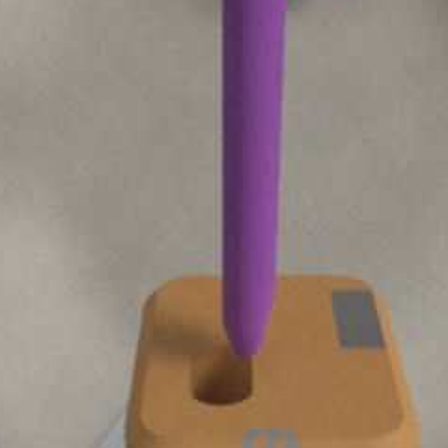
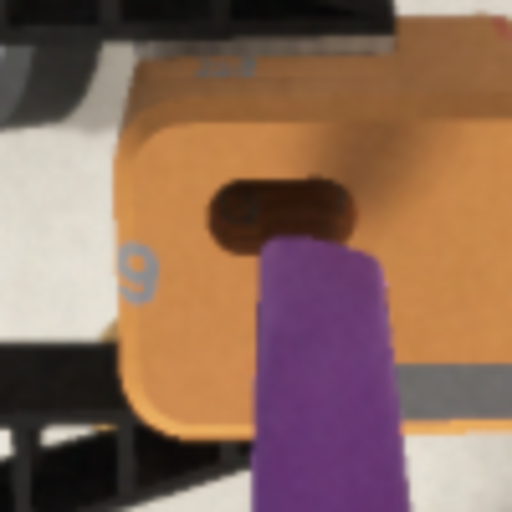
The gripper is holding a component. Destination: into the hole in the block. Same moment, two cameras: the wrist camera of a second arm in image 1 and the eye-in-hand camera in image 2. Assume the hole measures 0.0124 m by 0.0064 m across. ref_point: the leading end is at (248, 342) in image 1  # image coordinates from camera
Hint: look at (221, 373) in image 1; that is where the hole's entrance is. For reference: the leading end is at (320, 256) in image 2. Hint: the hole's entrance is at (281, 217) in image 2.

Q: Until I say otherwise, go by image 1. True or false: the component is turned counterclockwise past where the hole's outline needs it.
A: False
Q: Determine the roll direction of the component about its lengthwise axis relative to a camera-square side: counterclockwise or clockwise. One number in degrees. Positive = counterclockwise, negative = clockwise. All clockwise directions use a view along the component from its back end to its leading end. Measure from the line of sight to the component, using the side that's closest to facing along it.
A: -11.1
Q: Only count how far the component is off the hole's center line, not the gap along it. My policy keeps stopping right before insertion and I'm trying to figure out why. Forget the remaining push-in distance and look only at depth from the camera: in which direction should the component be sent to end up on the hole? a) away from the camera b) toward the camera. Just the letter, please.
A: b
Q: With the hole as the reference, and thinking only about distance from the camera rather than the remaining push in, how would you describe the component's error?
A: Further from the camera than the target
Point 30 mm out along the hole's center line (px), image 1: (216, 58)
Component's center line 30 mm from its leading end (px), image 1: (254, 25)
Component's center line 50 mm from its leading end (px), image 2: (329, 462)
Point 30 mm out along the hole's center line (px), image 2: (283, 318)
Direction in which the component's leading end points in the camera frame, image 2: [-0.01, -0.45, 0.89]
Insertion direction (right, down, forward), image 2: [-0.01, -0.44, 0.90]
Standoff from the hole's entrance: 2 mm
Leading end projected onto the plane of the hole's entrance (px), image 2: (320, 250)
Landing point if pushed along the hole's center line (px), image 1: (248, 358)
